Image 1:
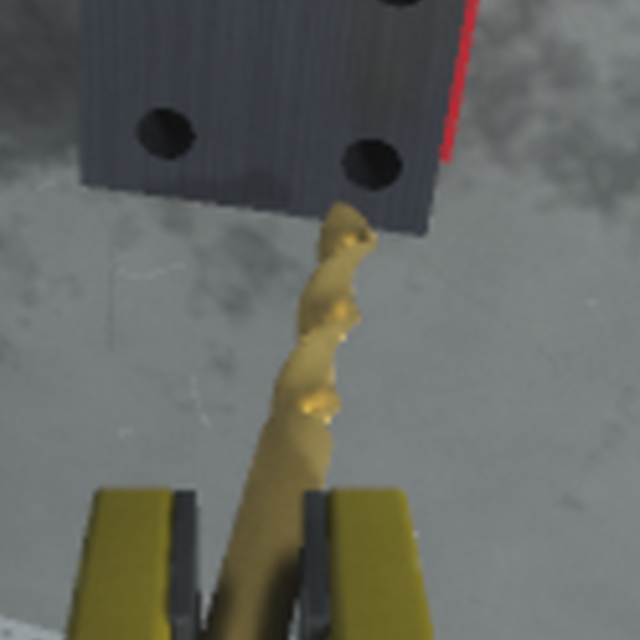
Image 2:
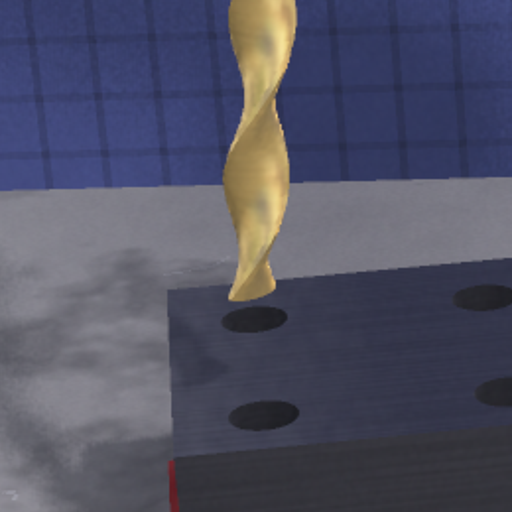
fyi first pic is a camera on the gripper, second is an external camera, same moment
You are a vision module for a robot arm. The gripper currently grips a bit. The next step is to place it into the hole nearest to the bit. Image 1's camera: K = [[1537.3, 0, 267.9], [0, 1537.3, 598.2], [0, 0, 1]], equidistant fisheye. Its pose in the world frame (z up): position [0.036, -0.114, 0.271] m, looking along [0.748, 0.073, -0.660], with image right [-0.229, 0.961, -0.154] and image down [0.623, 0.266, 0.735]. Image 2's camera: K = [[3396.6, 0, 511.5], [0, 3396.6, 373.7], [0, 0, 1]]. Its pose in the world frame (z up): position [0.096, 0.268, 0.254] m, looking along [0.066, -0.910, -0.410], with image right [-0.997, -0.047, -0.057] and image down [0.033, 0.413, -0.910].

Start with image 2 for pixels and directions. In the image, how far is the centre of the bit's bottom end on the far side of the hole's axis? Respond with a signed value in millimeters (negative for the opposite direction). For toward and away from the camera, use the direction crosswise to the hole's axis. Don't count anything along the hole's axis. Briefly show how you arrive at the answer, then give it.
Image 2: leading end at [252, 292], hole at [263, 415]
Image 1: leading end at [352, 224], hole at [371, 164]
Let g be the gap along the axis, d the offset away from image 2's camera, and s the offset to the right in image 2
s ≈ 0.0 mm
In image 2 it looks 14.7 mm out along the axis: 0.91 g + 0.42 d = 14.7
In image 1 it looks -0.9 mm across the axis (right is positive): -1.0 d - 0.04 s = -0.9
Solving: g = 15.7 mm, d = 0.9 mm
So: +0.9

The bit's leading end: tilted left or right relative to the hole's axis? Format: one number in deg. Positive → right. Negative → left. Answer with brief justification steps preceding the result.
Leading end at [252, 292]
30 mm back along its center line: [261, 49]
If it were straight, that would be at [229, 52]
The difference has a component of 32.1 px right
At about 8.7 px/mm, that's 32.1 / 8.7 = 3.7 mm
Its back end leans asin(3.7 / 30) = 7° that way, so its leading end points left
So: -7
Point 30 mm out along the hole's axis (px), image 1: [347, 287]
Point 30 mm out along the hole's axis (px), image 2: [241, 183]
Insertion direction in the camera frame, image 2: [0.06, 0.91, 0.41]
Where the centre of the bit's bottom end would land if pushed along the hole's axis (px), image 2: [263, 412]
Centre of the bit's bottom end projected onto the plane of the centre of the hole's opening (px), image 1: [365, 163]
